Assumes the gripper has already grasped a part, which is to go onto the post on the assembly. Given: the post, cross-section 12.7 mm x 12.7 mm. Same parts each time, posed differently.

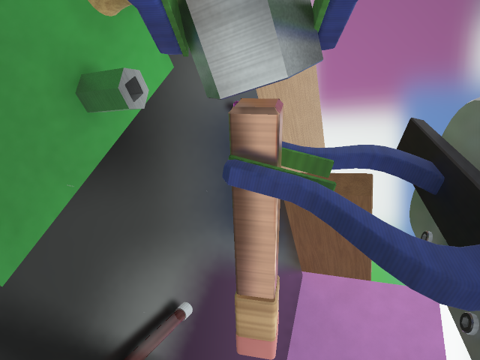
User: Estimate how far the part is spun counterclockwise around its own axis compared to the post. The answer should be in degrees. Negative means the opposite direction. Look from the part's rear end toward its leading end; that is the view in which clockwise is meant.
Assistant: 0
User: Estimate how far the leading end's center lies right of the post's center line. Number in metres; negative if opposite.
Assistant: 0.0012
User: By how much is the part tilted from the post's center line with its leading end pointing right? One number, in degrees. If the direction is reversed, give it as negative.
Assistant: 17
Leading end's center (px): [262, 80]
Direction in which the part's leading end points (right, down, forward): [0.32, 0.88, 0.36]
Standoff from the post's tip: 0.0055 m

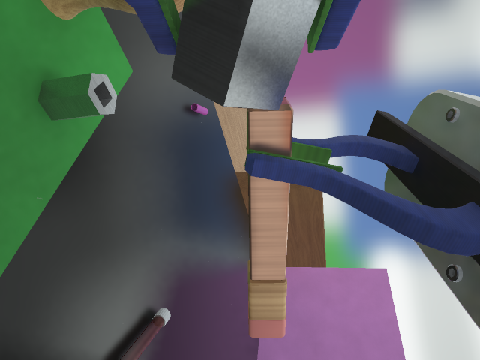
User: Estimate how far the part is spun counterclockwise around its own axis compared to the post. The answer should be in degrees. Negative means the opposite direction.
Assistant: -30
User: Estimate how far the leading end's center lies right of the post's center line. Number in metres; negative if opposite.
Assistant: -0.0109
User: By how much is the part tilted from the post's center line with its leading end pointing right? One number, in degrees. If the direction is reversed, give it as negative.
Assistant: -18
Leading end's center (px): [228, 85]
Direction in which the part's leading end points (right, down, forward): [-0.28, 0.79, 0.55]
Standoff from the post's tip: 0.0059 m
